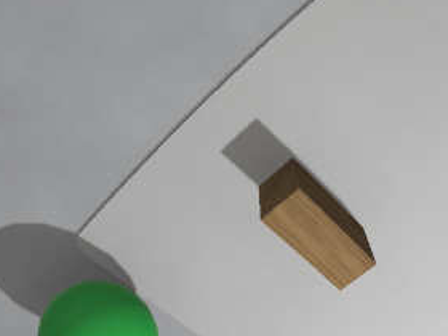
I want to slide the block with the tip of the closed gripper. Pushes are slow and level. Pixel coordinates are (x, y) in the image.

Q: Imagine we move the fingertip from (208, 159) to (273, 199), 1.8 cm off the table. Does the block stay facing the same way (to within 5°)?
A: Yes
